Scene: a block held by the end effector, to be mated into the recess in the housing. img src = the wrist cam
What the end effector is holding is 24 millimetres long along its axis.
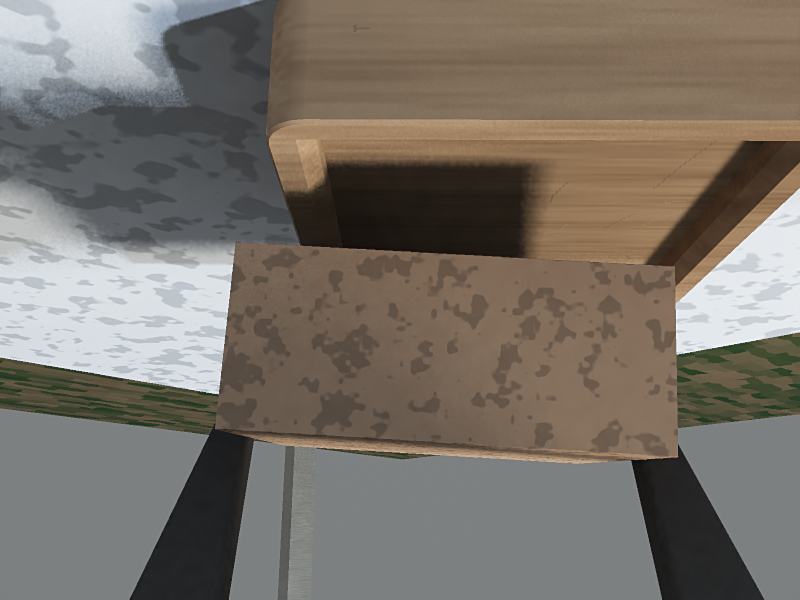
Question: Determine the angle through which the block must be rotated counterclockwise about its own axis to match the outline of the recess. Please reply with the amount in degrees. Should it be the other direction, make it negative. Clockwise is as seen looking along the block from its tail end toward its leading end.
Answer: 0
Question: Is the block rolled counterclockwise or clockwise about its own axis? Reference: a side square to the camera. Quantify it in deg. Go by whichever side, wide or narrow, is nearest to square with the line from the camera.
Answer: 2 deg clockwise
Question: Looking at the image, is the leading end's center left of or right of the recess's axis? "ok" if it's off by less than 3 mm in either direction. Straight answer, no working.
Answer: left
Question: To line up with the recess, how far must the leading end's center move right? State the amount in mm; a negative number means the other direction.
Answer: +12.3
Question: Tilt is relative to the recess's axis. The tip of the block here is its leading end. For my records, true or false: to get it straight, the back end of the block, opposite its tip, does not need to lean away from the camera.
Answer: True
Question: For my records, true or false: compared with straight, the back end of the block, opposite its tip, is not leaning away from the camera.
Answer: False
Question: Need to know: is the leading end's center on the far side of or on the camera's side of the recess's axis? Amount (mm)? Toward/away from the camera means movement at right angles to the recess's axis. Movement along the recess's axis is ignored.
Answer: 8.1 mm to the far side
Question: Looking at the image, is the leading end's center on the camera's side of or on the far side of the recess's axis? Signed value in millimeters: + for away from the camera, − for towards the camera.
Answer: +8.1
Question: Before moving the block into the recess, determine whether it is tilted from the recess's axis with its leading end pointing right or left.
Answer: right
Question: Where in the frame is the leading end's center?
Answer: (443,301)
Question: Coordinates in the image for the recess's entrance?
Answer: (520,241)
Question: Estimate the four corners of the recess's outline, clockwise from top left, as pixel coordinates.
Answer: (314,147), (795,149), (650,300), (347,299)
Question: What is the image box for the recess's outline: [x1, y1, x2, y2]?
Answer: [314, 147, 795, 300]
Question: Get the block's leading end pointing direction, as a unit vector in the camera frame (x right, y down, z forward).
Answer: [0.06, -0.97, 0.22]
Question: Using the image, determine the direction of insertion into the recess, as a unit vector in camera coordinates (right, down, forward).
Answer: [0.01, -0.95, 0.31]
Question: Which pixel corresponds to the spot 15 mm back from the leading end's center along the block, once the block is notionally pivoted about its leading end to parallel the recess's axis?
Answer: (444,392)
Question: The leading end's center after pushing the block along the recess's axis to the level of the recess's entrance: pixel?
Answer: (443,263)
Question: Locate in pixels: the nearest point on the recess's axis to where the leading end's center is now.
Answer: (522,282)
